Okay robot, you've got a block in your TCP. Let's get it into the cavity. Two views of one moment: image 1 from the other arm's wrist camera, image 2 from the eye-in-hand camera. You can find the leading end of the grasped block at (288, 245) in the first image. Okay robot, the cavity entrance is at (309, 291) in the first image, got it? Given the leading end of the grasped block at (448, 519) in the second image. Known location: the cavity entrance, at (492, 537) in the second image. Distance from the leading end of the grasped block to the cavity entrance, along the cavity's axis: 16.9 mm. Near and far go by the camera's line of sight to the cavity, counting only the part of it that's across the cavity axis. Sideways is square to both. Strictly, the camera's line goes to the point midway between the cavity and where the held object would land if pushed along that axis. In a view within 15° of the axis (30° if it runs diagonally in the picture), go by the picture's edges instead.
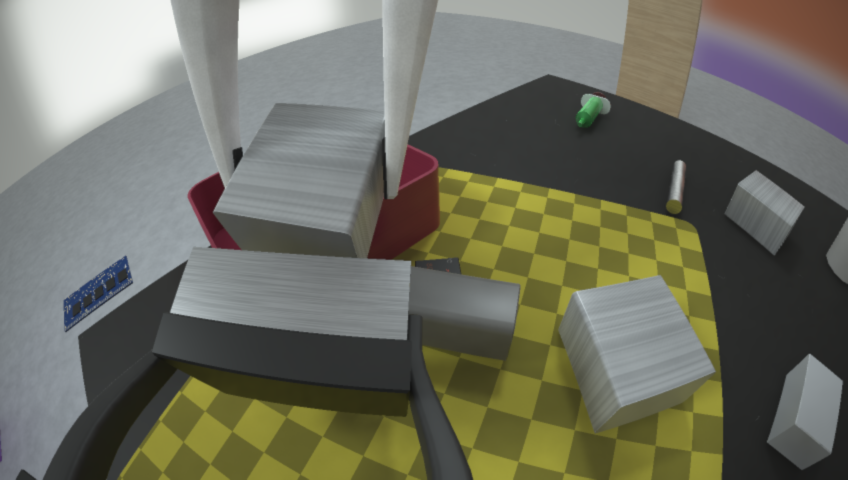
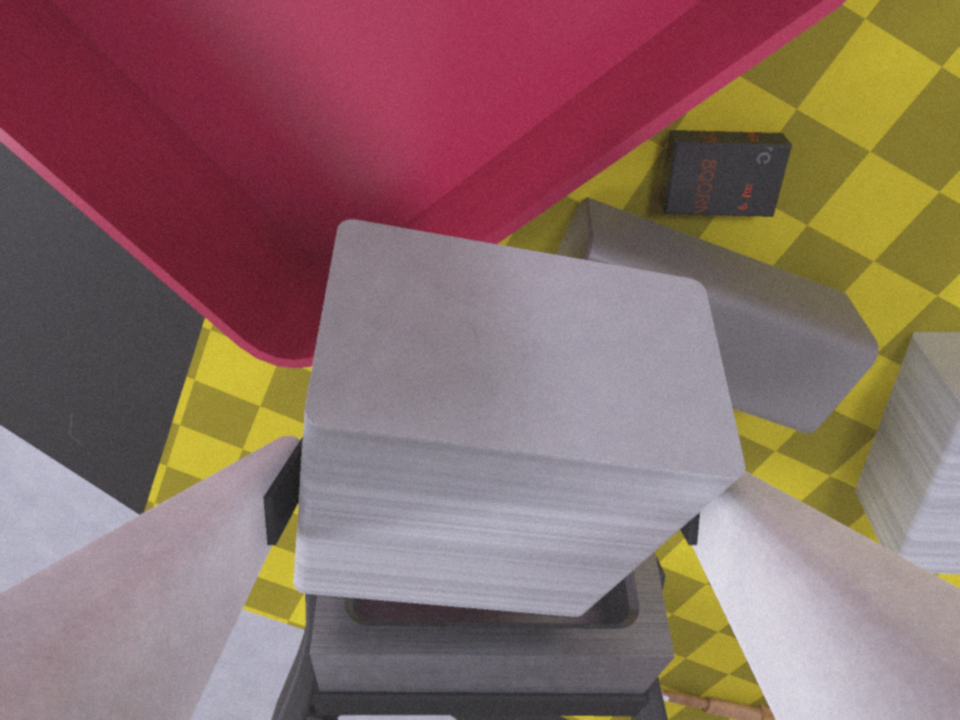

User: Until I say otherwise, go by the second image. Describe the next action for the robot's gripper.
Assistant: Swing the block's tail end 8° to the left and 3° further from the camera, pivoting on its leading end. Shift the block 10.1 mm to the right and 6.6 mm further from the camera. Then push it straight in.
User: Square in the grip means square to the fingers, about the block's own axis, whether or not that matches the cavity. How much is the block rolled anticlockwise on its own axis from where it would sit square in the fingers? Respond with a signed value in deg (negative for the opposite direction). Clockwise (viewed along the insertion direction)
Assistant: -1
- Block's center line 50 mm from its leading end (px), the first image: (326, 152)
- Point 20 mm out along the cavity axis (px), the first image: (318, 246)
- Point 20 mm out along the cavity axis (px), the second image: (501, 493)
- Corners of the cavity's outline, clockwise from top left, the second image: (365, 462), (610, 470), (634, 621), (350, 617)
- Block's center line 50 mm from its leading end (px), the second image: (509, 391)
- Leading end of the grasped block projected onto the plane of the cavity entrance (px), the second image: (443, 555)
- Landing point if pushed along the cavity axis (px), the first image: (278, 282)
